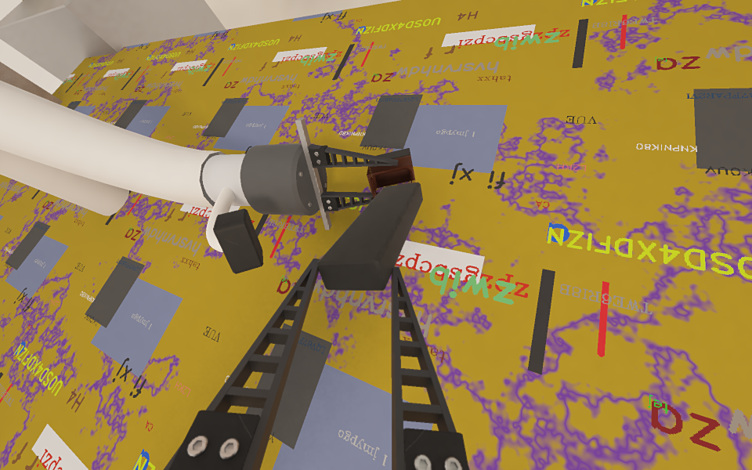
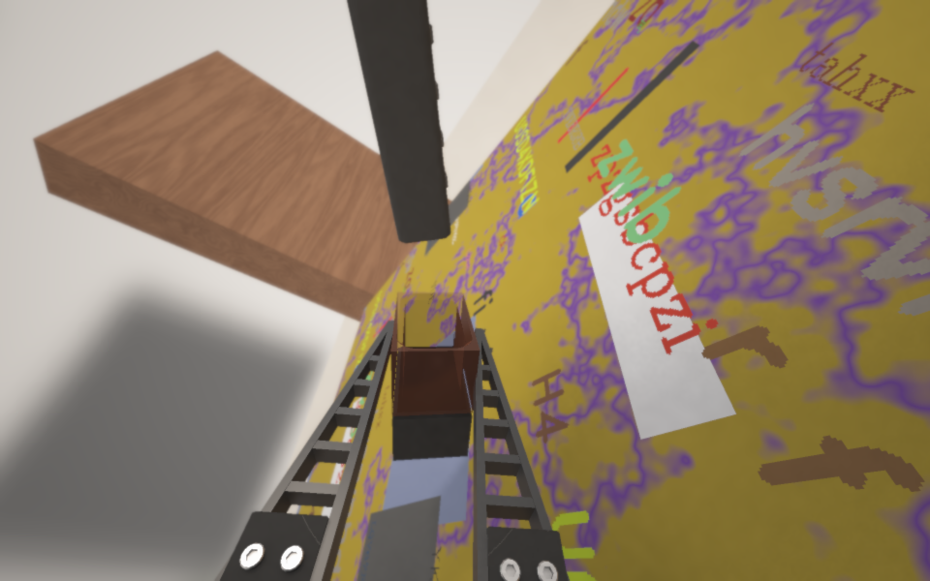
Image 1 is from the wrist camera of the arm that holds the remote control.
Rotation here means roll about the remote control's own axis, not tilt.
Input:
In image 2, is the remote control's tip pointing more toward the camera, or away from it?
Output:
away

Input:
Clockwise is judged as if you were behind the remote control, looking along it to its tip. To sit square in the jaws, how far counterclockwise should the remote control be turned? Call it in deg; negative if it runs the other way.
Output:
-20

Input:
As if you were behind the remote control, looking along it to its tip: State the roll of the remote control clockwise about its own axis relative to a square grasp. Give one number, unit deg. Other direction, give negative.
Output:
-20
